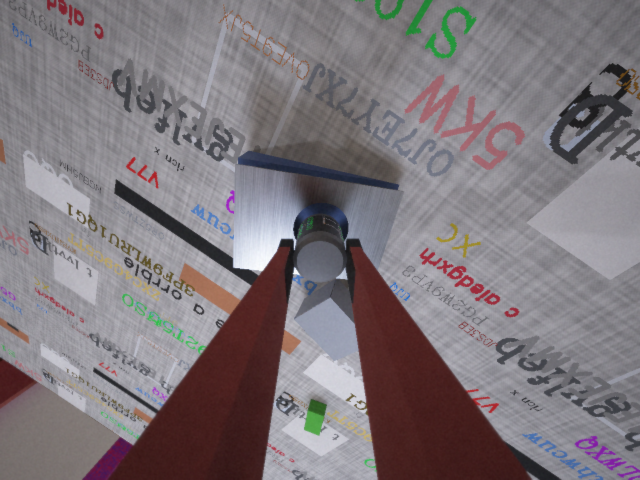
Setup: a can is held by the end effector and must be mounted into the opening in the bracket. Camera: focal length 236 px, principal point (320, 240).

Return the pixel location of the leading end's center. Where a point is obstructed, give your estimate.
(320, 232)

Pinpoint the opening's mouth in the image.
(321, 229)

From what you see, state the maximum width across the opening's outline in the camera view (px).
56

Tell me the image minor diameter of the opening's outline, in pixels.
50

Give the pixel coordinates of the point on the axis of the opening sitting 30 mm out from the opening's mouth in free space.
(325, 254)

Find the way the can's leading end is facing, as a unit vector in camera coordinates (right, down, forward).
[0.00, -0.42, 0.91]

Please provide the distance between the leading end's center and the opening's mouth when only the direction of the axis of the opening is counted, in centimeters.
0.22

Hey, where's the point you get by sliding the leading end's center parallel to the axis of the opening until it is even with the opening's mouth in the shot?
(319, 231)

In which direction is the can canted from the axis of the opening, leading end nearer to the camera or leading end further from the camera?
further

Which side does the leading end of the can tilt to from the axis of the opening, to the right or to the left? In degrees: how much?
4 deg right

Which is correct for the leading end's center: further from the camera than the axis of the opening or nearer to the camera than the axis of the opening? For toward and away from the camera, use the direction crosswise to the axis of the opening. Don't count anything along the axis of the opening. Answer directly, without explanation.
further

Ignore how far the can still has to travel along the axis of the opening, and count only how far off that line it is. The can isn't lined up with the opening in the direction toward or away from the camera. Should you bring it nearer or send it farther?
Nearer
